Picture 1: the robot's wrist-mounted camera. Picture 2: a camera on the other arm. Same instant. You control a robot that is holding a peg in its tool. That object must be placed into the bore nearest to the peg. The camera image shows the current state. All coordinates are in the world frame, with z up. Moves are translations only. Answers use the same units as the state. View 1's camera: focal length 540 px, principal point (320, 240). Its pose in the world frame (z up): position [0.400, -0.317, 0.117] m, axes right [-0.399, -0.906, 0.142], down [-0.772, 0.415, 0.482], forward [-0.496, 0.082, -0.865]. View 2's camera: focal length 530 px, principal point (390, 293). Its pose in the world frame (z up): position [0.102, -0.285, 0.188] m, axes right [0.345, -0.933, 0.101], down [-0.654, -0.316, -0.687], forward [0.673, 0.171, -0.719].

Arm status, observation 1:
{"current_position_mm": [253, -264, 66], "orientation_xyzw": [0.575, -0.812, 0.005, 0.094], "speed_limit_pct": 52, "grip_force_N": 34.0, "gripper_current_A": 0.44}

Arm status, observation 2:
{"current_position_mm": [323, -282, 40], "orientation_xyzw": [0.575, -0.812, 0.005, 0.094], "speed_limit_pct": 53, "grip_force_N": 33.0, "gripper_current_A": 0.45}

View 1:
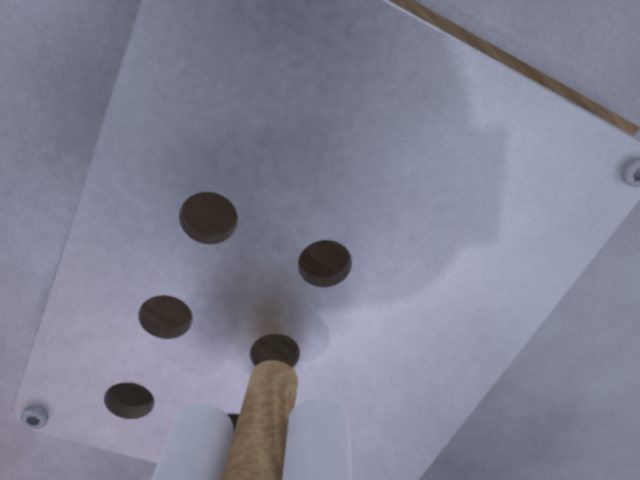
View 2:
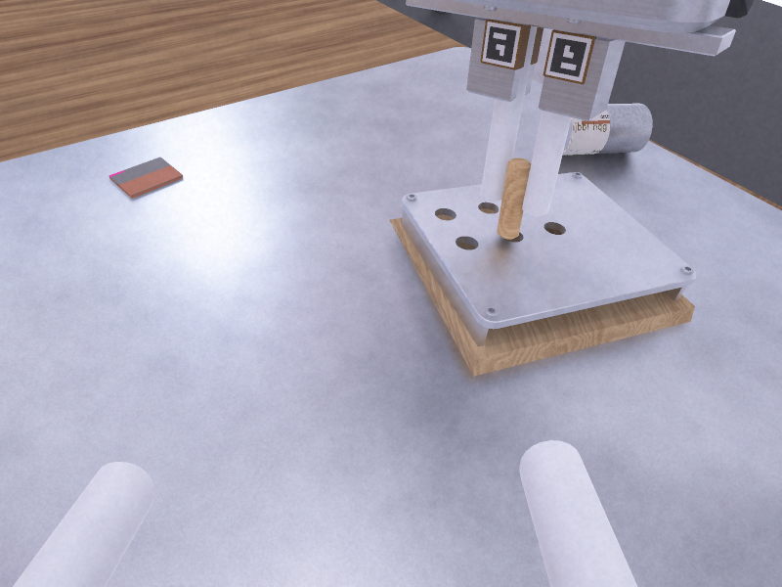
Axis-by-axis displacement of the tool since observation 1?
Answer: [70, -18, -26]
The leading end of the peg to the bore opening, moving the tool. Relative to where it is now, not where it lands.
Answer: [4, -2, -2]
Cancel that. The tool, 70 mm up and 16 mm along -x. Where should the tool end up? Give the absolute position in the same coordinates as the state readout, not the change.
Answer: [307, -282, 110]
